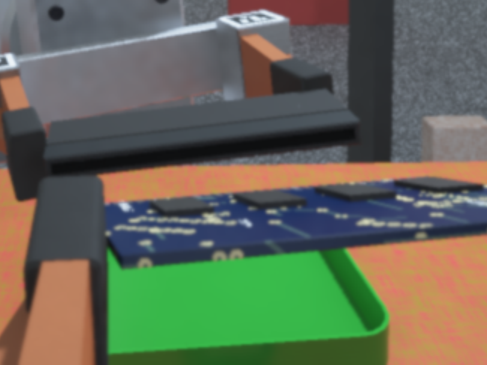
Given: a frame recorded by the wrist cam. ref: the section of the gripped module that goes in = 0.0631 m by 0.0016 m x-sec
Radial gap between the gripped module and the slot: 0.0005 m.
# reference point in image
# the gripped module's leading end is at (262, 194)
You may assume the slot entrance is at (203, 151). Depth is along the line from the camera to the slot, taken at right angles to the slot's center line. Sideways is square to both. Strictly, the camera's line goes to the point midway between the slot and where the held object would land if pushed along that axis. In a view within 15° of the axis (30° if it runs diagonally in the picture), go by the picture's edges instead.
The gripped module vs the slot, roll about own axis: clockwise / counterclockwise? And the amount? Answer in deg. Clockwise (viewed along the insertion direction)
4° clockwise

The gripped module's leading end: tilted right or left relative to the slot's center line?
left

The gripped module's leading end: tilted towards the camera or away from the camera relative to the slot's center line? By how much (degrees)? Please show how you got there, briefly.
Leading end at (262, 194)
30 mm back along its center line: (330, 216)
If it were straight, that would be at (311, 290)
The difference has a component of 53.0 px towards the camera
At about 7.01 px/mm, that's 53.0 / 7.01 = 7.6 mm
Its tail end leans asin(7.6 / 30) = 15° that way, so its leading end points away from the camera
Answer: 15° away

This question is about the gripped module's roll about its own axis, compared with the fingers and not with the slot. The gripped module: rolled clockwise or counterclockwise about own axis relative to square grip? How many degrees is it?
1° counterclockwise

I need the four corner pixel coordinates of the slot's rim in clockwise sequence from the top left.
(51, 163), (353, 127), (355, 139), (52, 175)

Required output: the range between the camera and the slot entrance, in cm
15.9 cm

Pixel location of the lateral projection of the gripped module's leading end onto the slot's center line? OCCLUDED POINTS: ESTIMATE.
(220, 197)

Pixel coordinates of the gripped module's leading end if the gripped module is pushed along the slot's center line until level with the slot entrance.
(239, 148)
